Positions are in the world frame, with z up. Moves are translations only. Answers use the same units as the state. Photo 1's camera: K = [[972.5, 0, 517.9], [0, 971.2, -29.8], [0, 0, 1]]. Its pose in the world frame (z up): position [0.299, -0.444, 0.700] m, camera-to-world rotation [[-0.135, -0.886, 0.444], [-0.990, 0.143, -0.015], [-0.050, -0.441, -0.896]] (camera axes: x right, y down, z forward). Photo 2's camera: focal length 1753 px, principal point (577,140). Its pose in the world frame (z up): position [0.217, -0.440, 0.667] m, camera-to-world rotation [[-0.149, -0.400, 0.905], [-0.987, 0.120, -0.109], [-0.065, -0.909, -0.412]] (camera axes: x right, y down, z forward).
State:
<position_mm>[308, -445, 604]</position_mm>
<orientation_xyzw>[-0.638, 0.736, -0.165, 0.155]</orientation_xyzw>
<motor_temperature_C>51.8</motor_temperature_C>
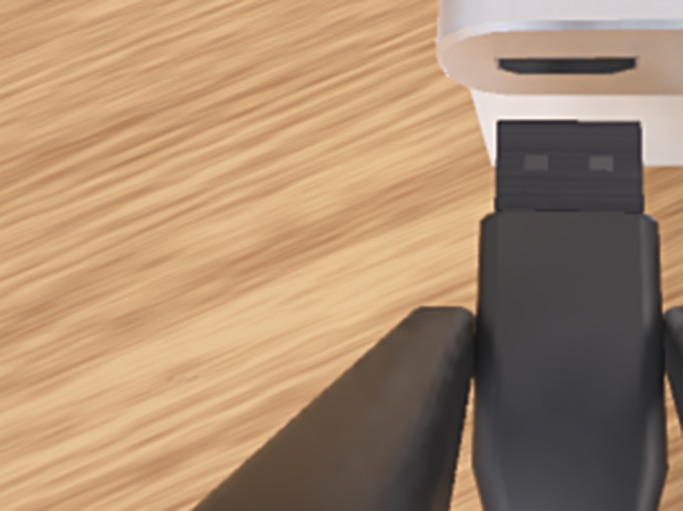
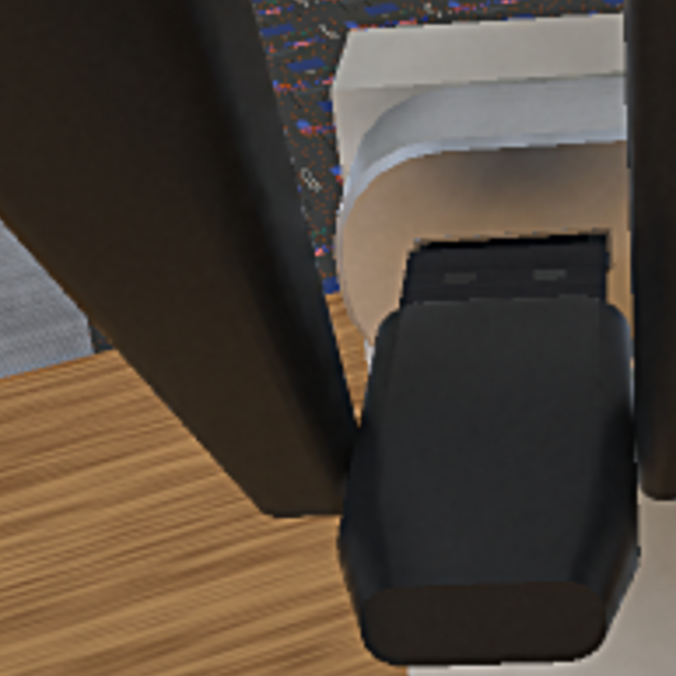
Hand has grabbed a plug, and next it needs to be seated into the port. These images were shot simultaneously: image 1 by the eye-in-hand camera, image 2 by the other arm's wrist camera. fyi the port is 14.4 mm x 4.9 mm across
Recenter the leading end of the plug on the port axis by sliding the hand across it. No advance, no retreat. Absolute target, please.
[308, -445, 600]
